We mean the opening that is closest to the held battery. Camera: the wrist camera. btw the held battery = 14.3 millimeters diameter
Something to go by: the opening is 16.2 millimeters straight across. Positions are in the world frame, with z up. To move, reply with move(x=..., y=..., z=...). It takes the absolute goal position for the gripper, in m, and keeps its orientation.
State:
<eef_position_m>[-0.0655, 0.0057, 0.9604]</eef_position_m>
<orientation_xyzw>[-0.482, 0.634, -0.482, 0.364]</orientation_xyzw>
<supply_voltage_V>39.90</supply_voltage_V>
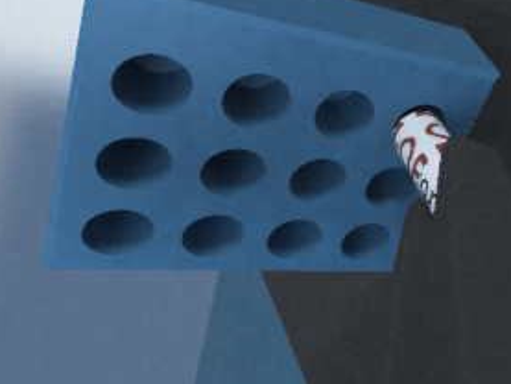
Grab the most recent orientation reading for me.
[-0.482, 0.634, -0.482, 0.364]
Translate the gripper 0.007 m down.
move(x=-0.0655, y=0.0057, z=0.9534)
